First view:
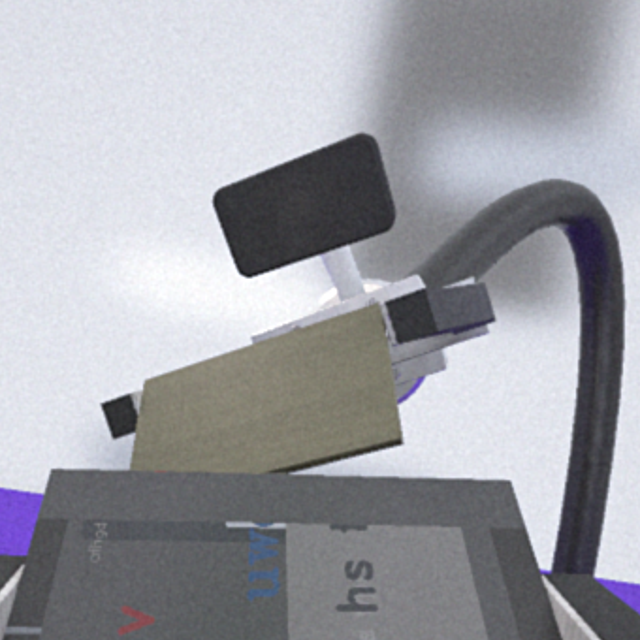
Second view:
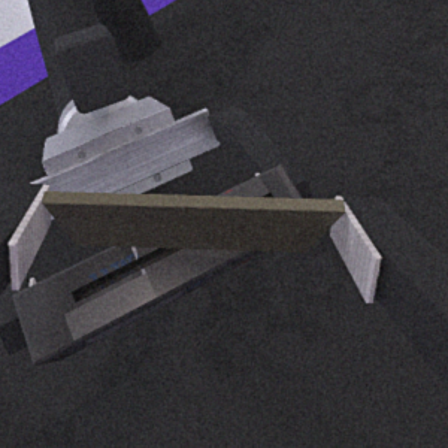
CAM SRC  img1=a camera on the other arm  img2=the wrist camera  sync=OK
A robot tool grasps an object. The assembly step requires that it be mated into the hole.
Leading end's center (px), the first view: (253, 479)
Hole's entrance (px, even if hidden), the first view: (266, 495)
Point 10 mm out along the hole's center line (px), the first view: (266, 454)
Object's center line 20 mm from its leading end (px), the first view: (255, 403)
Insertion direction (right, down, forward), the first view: [0.02, 0.76, -0.65]
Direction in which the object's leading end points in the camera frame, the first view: [0.01, 0.80, -0.60]
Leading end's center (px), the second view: (190, 244)
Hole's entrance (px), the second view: (178, 244)
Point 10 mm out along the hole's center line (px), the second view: (179, 237)
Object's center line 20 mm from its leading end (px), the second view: (192, 224)
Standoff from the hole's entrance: 5 mm
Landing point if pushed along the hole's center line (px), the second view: (190, 247)
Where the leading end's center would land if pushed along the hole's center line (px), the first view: (253, 501)
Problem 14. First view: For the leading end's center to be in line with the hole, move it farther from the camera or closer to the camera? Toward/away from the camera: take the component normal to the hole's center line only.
Closer
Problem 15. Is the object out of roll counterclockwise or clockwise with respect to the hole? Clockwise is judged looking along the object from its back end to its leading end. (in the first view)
Clockwise
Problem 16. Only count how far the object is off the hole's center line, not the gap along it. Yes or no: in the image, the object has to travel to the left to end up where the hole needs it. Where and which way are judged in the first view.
No
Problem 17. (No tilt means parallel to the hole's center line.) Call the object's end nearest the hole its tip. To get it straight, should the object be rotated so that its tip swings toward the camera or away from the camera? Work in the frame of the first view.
Toward the camera
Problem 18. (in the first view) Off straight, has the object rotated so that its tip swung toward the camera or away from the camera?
Away from the camera
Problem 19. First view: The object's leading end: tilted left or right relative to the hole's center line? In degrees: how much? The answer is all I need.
0°
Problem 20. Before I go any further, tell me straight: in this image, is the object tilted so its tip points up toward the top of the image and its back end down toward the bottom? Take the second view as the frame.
No
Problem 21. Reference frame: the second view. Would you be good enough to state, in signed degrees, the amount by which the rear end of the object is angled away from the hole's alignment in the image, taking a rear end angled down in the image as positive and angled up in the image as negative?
-3°
